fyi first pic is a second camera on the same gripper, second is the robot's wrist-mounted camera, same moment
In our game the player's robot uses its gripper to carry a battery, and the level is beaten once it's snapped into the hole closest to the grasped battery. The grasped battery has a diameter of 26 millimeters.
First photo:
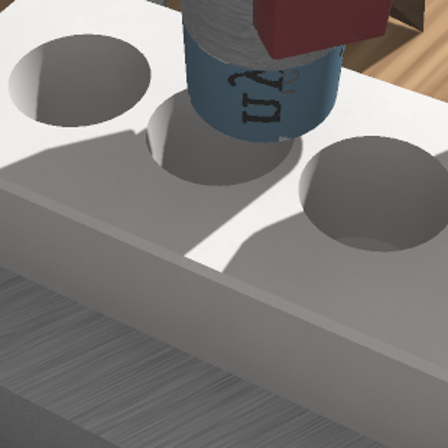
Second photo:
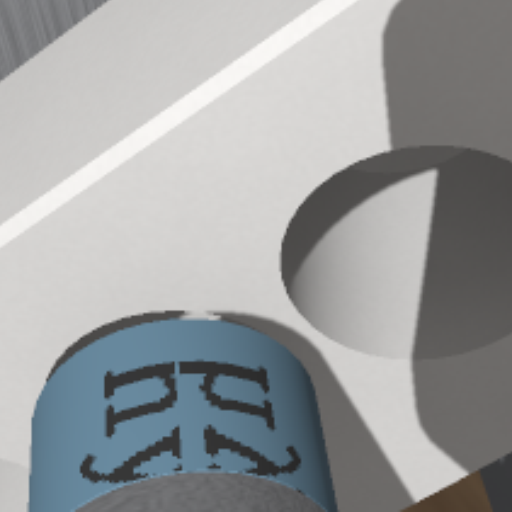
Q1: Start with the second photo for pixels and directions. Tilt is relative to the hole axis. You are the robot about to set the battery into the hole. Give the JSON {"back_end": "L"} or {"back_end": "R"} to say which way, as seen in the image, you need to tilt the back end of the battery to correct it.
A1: {"back_end": "L"}

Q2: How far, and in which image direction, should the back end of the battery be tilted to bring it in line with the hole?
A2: 6° to the left

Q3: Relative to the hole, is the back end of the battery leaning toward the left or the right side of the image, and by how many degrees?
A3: Toward the right side, 6 degrees

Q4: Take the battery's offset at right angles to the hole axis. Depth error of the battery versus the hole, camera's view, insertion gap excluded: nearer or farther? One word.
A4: nearer

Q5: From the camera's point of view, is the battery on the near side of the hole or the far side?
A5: The near side.
